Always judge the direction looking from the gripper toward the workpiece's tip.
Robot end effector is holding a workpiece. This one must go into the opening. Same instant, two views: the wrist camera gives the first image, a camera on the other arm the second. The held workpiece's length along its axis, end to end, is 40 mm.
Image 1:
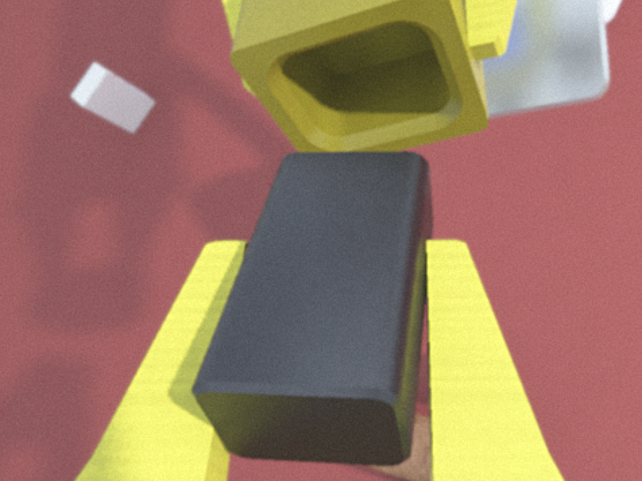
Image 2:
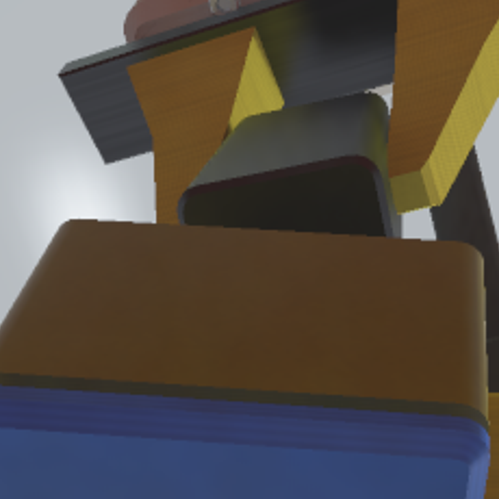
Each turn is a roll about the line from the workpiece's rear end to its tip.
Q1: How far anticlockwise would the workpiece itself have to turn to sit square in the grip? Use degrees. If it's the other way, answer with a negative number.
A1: -5
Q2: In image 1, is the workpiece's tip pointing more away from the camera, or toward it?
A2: Away
